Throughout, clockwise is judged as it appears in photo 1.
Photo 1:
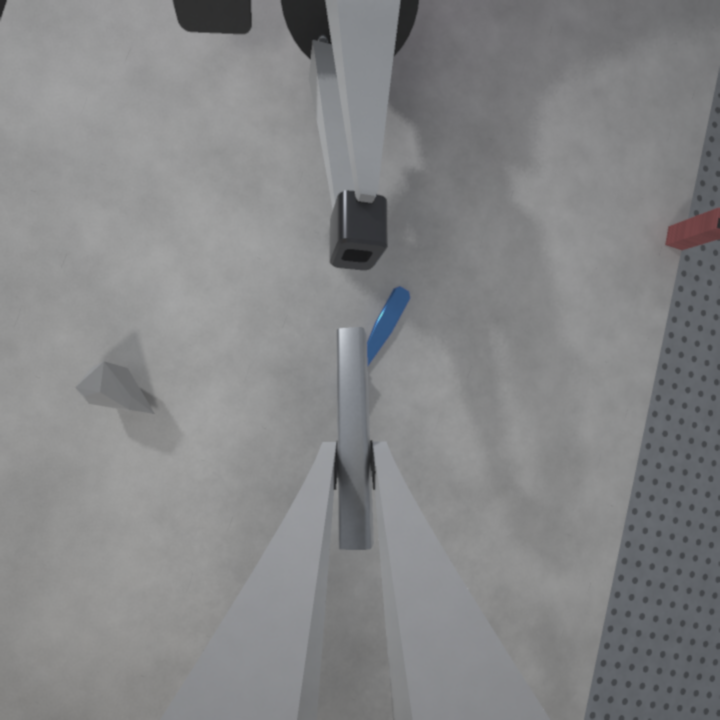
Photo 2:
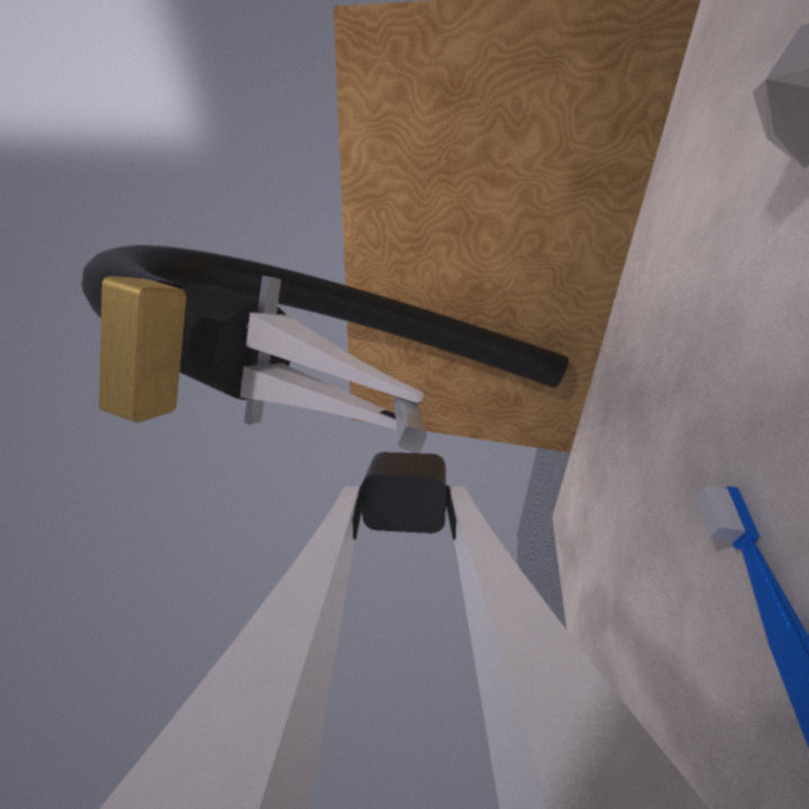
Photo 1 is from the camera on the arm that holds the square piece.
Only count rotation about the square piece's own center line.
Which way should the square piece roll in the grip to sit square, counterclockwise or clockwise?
clockwise
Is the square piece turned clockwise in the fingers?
no
